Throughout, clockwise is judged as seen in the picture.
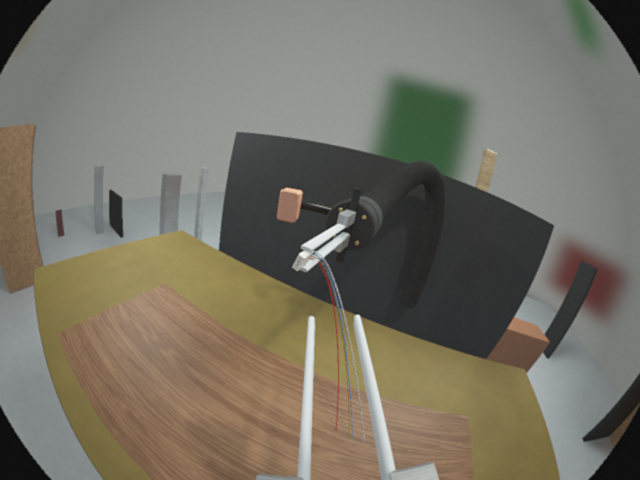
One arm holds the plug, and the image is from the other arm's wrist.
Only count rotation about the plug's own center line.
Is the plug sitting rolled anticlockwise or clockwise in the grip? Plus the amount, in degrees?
clockwise, 17°

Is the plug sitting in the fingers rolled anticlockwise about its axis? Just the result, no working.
no
